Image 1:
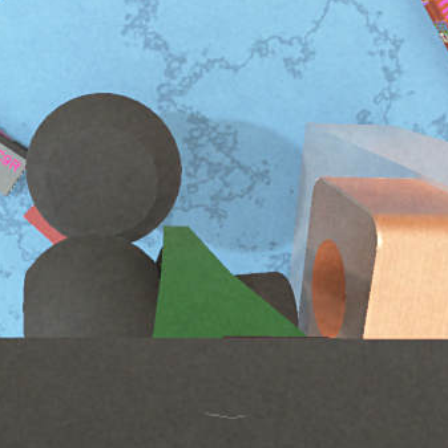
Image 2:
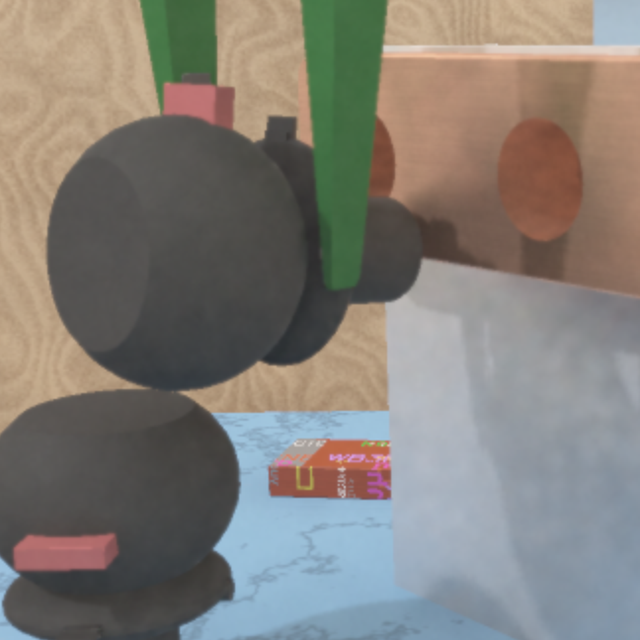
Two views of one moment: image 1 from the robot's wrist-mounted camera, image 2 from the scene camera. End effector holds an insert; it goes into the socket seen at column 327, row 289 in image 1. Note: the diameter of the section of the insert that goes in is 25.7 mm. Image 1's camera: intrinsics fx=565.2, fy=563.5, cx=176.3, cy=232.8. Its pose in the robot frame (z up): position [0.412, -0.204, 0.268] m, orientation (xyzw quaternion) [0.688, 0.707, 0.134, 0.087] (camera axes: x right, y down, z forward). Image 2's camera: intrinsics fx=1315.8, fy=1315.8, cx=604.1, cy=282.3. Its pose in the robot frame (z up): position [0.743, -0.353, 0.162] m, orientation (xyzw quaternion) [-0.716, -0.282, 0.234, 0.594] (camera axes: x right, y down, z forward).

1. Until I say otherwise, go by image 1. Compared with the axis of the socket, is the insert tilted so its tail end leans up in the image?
No

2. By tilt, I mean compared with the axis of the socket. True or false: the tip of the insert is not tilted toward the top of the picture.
False

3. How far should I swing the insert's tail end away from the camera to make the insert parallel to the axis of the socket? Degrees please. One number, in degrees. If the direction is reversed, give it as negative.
4.4

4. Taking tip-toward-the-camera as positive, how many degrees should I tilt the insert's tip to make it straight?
4.4 degrees

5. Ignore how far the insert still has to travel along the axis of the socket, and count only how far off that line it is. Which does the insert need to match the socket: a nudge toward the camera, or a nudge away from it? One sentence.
It needs a nudge toward the camera.

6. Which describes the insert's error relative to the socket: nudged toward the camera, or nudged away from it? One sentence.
It's nudged away from the camera.
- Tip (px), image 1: (283, 312)
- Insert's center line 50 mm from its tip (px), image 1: (122, 327)
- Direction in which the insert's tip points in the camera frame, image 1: [0.98, -0.07, 0.16]
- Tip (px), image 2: (388, 249)
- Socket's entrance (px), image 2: (362, 160)
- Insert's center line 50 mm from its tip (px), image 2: (210, 252)
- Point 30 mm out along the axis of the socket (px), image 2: (258, 169)
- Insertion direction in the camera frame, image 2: [0.68, -0.13, 0.72]
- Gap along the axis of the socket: 5 mm
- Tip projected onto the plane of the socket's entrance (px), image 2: (405, 247)
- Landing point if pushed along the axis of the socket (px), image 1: (300, 312)

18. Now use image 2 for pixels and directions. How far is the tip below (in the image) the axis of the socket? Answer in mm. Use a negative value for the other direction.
23

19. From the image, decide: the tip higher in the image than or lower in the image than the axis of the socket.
Lower
